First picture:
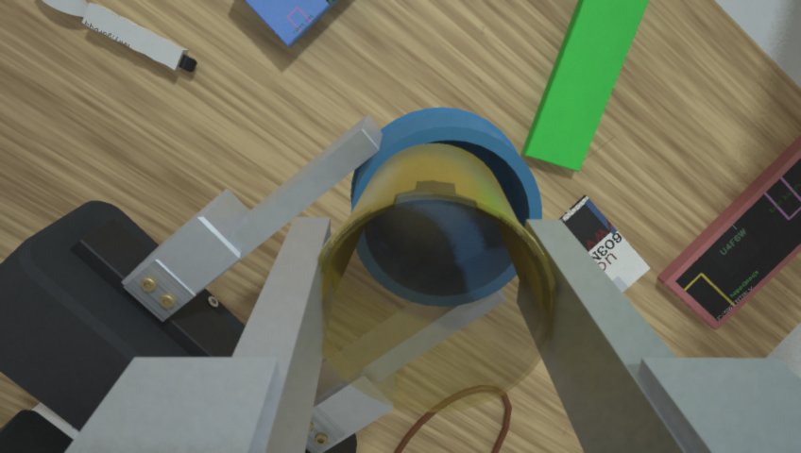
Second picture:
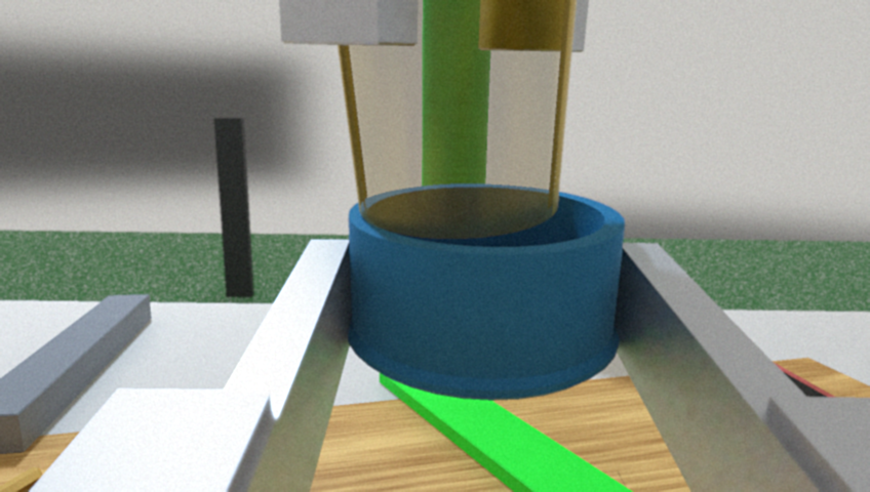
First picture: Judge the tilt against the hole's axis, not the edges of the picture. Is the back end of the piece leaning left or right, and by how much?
Left, 5°
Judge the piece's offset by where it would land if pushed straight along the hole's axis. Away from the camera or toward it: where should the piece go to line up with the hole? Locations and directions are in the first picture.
Away from it
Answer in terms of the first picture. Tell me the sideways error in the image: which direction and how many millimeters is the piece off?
Left, 3 mm
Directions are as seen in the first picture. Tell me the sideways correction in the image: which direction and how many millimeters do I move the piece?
Right, 3 mm
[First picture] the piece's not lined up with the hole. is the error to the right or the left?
to the left
